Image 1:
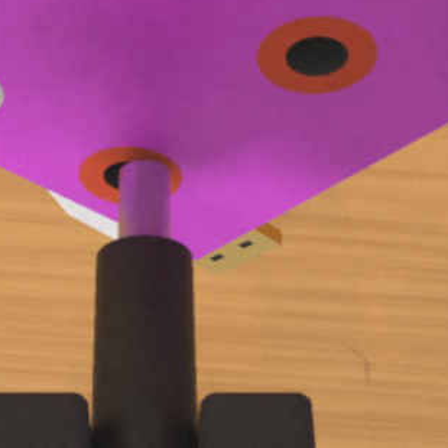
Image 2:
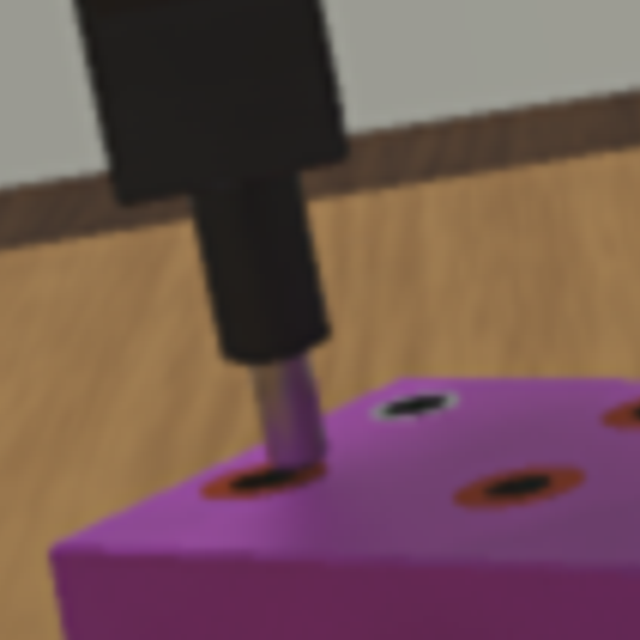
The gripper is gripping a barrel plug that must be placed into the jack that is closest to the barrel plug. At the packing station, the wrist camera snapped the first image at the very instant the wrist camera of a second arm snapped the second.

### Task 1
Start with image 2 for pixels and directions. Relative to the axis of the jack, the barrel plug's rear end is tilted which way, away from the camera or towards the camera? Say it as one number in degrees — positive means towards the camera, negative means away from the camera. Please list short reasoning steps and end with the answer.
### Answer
If it were straight, the barrel plug would be seen about 76° from end-on
It's seen about 73° from end-on
Its rear end leans 76 - 73 = 3° towards the camera, so its tip points away from the camera
So: 3

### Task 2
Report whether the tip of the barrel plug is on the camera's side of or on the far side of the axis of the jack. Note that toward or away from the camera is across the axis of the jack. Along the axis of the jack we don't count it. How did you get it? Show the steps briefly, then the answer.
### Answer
Image 2: tip at x=300, y=465, jack at x=263, y=480
Image 1: tip at x=144, y=167, jack at x=130, y=176
Let g be the gap along the axis, d the offset away from image 2's camera, and s the offset to the right in image 2
s ≈ 3.4 mm
In image 2 it looks 0.7 mm out along the axis: 0.97 g + 0.25 d = 0.7
In image 1 it looks 1.5 mm across the axis (right is positive): -1.0 d - 0.08 s = 1.5
Solving: g = 1.2 mm, d = -1.8 mm
So: camera's side

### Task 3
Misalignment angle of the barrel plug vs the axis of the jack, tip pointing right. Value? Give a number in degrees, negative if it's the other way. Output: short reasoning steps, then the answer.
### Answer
Tip at x=300, y=465
20 mm back along its center line: x=256, y=246
If it were straight, that would be at x=263, y=242
The difference has a component of 7.3 px left
At about 11.68 px/mm, that's 7.3 / 11.68 = 0.6 mm
Its rear end leans asin(0.6 / 20) = 2° that way, so its tip points right
So: 2

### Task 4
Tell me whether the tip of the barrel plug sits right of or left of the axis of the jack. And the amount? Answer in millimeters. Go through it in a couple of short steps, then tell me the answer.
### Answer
Tip at x=300, y=465, jack at x=263, y=480
Gap along the axis ≈ 1.1 mm
Pushed straight in, it lands at x=302, y=477
Its miss has a component of 39.4 px right
Scale that way ≈ 11.55 px/mm
Offset = 39.4 / 11.55 = 3.4 mm
So: right, 3.4 mm

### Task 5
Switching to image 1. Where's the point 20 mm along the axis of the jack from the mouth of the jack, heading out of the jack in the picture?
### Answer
x=119, y=343

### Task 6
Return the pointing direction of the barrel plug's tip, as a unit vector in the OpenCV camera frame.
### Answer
[0.00, -0.78, 0.62]

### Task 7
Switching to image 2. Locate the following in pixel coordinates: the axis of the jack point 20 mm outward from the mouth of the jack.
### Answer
x=225, y=258

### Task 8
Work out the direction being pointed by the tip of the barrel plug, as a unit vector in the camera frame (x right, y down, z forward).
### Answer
[0.16, 0.97, 0.18]

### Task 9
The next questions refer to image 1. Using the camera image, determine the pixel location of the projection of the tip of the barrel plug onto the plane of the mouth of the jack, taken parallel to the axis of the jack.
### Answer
x=144, y=159
